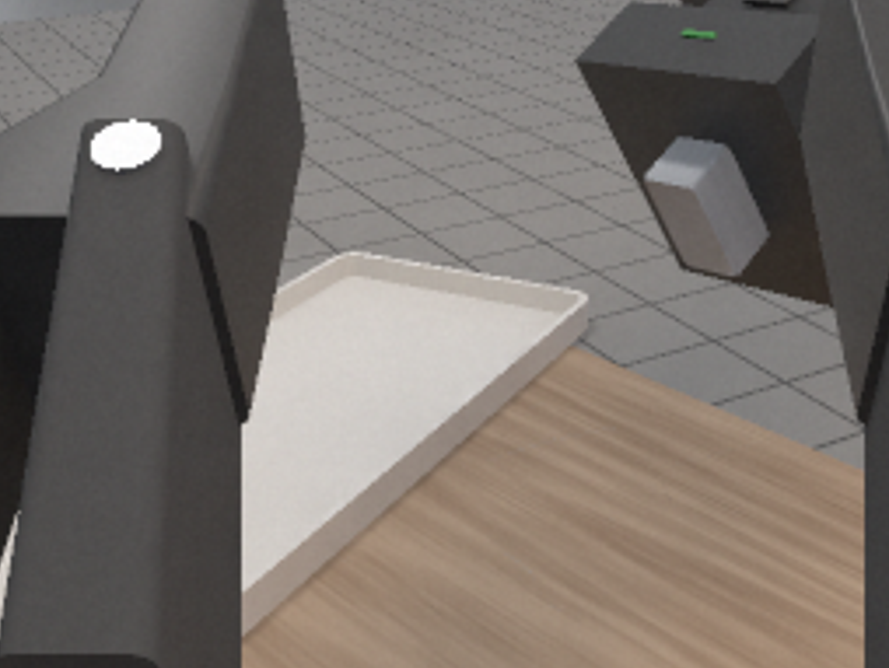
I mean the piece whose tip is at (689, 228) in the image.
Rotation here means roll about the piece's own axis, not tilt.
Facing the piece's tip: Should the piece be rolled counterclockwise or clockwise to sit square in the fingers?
Clockwise
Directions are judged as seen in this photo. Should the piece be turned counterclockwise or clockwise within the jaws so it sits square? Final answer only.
Clockwise
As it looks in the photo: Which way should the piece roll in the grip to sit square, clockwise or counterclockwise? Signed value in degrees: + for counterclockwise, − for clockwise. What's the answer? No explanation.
-17
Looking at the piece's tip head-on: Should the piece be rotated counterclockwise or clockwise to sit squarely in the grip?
Clockwise
